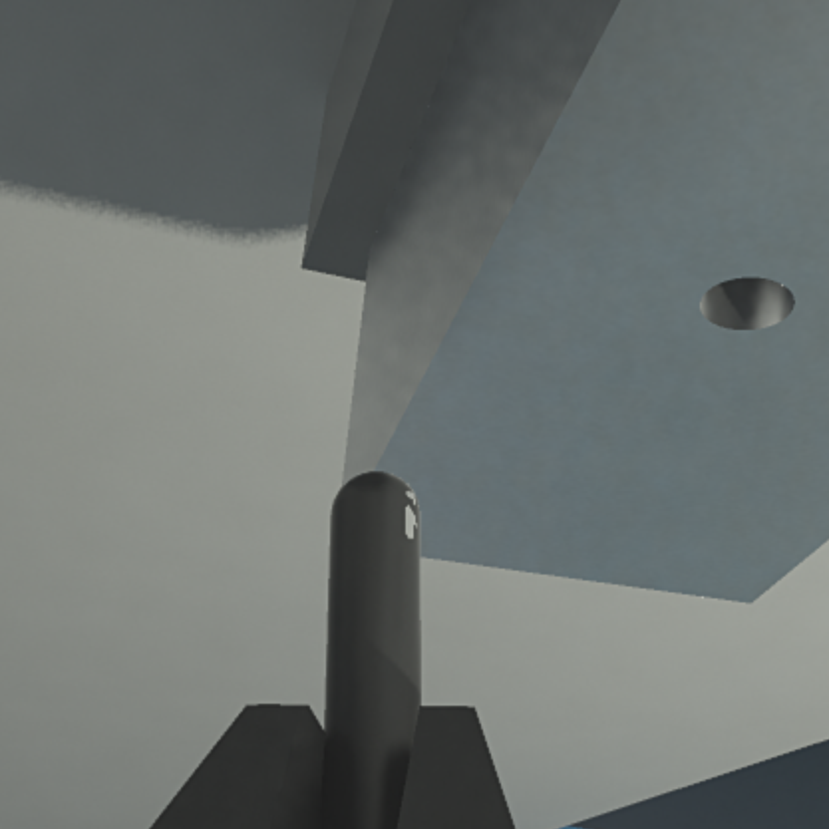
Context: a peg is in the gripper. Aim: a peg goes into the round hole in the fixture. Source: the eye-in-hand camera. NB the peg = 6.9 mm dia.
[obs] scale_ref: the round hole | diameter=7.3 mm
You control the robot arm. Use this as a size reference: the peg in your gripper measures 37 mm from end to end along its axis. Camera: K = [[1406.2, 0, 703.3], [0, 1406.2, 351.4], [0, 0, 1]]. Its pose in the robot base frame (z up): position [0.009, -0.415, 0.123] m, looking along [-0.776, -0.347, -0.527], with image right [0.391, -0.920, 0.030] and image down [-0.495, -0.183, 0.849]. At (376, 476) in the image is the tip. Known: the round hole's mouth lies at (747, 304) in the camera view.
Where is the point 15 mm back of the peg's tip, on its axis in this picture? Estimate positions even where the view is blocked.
(374, 655)
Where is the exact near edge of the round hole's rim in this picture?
(753, 277)
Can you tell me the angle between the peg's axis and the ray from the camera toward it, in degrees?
62
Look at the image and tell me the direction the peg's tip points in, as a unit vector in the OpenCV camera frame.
[-0.11, -0.84, 0.53]
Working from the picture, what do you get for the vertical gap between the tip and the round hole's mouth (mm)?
7.6
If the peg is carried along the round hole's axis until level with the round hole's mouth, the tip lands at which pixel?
(384, 395)
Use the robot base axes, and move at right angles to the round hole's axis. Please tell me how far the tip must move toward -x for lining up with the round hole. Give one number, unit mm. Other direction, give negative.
-23.0
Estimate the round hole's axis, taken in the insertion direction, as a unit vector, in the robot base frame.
[0.00, 0.00, -1.00]
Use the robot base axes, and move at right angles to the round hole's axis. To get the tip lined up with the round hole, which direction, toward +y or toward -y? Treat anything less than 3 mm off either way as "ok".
-y
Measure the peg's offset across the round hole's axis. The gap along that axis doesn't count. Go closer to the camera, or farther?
Closer.
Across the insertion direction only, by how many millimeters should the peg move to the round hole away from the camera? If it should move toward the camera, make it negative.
-15.3 mm
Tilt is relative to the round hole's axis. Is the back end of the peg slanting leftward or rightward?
It slants rightward.
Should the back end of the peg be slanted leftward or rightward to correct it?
It should be slanted leftward.
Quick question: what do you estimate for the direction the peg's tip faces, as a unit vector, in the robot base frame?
[-0.03, 0.08, -1.00]
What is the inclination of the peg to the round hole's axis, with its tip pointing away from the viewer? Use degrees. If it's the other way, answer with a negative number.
1
